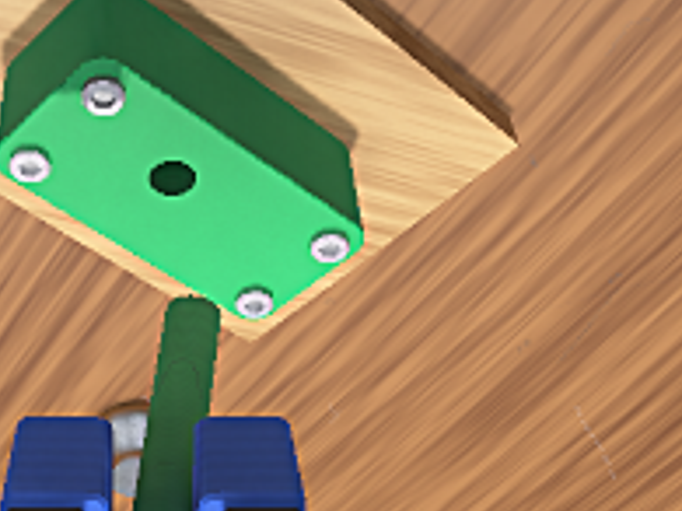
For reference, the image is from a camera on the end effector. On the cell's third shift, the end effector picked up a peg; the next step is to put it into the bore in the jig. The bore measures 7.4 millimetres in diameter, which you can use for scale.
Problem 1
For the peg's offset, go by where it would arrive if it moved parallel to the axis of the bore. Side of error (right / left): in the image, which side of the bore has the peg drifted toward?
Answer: Right
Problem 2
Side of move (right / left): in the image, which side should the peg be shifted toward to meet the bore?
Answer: Left
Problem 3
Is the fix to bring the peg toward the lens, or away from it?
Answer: Away from the lens, 10.4 mm.
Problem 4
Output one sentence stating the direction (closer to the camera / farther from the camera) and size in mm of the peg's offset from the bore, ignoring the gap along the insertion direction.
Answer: The peg is 10.4 mm closer to the camera.
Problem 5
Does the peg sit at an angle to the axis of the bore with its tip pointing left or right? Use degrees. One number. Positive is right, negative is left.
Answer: 7
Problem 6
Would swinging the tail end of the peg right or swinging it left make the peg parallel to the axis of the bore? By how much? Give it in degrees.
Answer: 7° right
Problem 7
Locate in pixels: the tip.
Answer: (193, 313)
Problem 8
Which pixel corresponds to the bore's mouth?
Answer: (172, 178)
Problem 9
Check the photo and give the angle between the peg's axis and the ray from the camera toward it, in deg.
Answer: 49
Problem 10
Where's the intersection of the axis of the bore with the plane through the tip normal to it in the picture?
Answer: (175, 365)
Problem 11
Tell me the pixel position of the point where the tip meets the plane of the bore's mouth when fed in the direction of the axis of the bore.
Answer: (187, 126)
